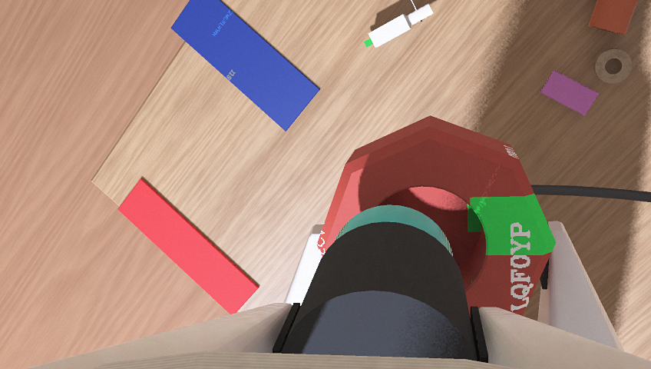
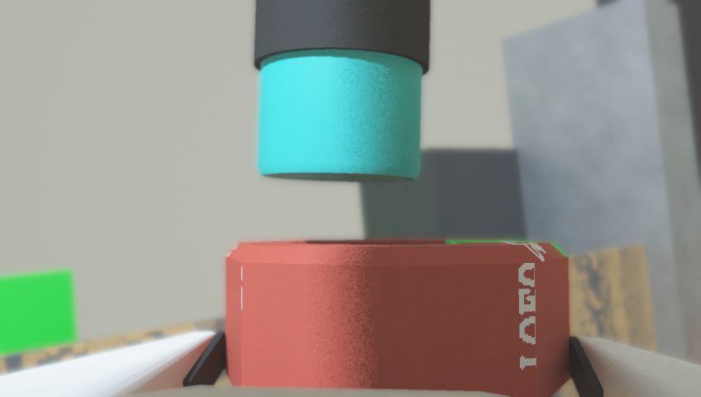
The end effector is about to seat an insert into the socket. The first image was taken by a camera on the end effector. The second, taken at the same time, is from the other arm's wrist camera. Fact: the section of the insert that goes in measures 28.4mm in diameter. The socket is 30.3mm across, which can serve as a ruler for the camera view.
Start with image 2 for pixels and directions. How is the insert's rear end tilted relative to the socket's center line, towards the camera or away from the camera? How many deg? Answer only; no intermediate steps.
0°
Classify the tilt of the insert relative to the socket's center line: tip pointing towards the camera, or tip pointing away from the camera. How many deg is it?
0°
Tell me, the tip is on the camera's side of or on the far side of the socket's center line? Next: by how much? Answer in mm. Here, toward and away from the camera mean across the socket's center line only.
0.7 mm to the far side
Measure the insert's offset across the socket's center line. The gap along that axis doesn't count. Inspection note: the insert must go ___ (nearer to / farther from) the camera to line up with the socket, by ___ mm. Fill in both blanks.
Nearer to, 0.7 mm
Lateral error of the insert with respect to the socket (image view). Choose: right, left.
Left
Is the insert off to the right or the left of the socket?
It's off to the left.
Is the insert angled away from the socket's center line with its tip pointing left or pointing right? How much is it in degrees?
2° left
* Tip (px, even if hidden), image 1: [391, 262]
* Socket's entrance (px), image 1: [423, 246]
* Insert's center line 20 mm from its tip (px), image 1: [387, 295]
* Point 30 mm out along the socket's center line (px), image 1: [420, 293]
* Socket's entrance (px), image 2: [380, 242]
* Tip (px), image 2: [338, 178]
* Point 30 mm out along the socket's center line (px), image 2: [379, 70]
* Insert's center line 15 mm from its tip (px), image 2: [340, 93]
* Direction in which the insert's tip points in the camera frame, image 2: [-0.02, 1.00, -0.04]
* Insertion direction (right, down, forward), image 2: [0.00, 1.00, -0.05]
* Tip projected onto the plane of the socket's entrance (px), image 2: [338, 242]
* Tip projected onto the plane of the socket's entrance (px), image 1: [394, 246]
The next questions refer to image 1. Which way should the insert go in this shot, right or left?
It should go right.
